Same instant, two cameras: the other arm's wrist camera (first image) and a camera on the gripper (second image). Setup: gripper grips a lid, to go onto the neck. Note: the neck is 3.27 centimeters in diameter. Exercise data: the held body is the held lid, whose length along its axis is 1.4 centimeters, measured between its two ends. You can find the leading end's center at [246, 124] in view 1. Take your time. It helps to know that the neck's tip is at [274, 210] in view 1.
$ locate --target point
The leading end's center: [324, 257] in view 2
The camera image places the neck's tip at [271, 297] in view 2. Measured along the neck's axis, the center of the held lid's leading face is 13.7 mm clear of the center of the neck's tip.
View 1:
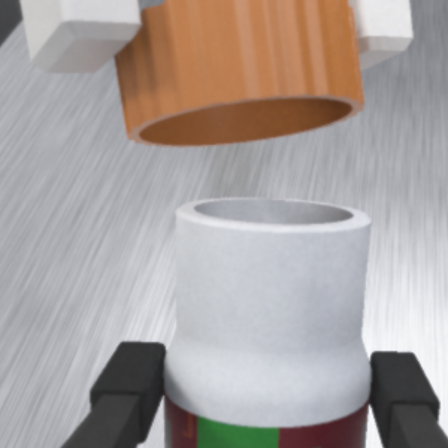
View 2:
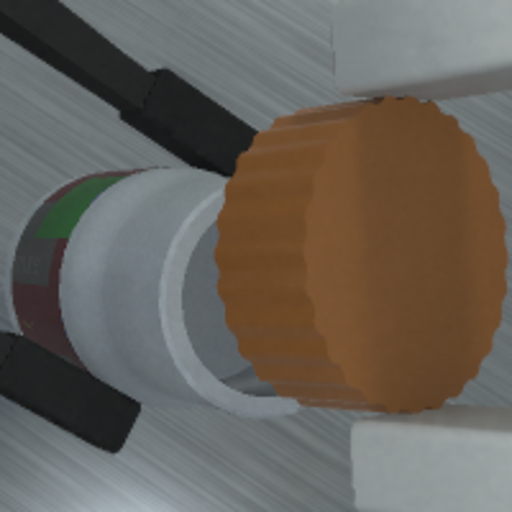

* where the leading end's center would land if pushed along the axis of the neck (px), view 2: [269, 254]
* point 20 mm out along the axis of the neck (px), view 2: [354, 306]
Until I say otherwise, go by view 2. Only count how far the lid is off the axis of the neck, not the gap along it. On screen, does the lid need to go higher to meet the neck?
No
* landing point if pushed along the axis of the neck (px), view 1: [244, 212]
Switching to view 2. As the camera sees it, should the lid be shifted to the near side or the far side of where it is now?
the far side
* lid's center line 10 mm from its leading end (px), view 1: [237, 58]
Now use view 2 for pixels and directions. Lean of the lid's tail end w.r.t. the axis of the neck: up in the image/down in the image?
up
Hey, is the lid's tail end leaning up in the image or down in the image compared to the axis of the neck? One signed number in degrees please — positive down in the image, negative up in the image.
-4
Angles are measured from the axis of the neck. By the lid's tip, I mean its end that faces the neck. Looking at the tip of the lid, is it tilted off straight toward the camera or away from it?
Toward
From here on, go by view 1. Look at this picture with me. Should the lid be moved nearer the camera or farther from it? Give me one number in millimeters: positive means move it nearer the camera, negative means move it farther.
-3.0 mm
